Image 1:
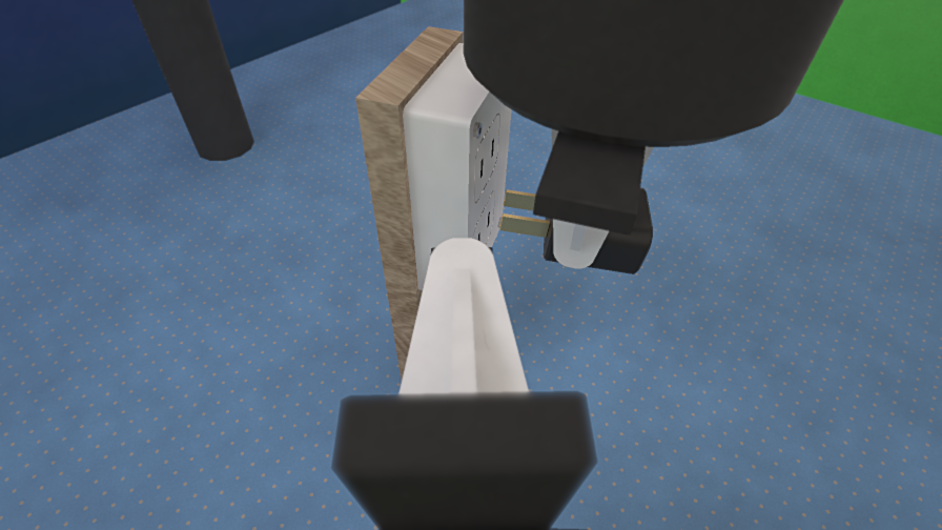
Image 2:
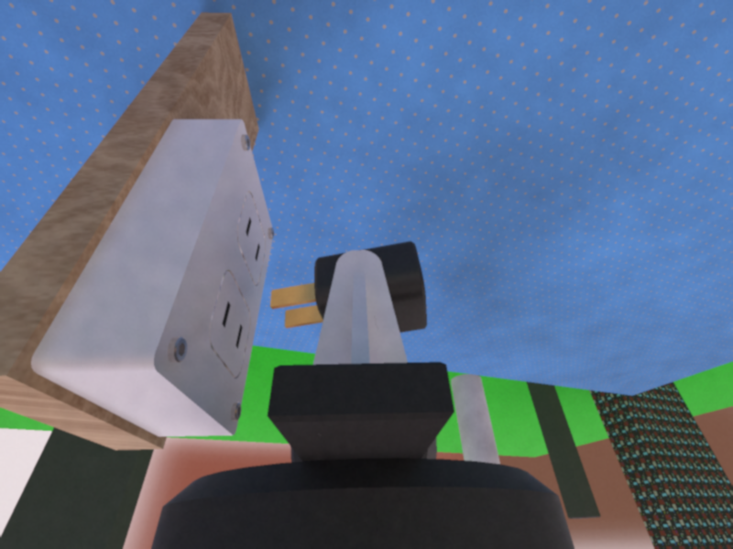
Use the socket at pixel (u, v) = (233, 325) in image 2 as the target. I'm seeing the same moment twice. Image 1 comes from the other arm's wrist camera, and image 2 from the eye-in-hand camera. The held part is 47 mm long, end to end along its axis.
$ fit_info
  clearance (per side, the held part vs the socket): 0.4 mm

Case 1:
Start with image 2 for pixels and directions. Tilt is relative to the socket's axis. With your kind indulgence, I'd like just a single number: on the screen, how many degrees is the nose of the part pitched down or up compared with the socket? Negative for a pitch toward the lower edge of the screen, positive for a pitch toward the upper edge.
-9°
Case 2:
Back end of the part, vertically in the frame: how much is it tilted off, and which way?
9°, up
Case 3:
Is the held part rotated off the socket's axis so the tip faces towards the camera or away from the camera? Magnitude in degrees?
Away, 7°
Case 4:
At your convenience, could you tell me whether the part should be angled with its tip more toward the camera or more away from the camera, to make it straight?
Toward
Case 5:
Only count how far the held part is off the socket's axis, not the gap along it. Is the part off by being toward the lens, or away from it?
Away from the lens, 15.2 mm.
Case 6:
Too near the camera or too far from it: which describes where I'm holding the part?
Too far from it.
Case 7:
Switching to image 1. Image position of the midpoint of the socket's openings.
x=487, y=158
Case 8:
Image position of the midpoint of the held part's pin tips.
x=502, y=209
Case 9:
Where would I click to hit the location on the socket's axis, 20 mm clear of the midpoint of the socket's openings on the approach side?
x=544, y=169
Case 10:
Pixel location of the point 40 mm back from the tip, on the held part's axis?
x=620, y=227
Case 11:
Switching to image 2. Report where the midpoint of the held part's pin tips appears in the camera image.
x=278, y=309
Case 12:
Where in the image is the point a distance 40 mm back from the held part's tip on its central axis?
x=399, y=289
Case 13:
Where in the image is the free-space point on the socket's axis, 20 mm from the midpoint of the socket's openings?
x=304, y=325
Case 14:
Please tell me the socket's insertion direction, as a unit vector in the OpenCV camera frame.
[-1.00, 0.01, -0.03]
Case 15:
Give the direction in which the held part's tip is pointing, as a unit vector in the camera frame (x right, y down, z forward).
[-0.98, 0.17, 0.07]
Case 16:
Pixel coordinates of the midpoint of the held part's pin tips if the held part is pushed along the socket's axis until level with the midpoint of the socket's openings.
x=249, y=310
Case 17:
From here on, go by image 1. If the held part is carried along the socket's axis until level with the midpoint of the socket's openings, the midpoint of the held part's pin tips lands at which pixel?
x=476, y=203
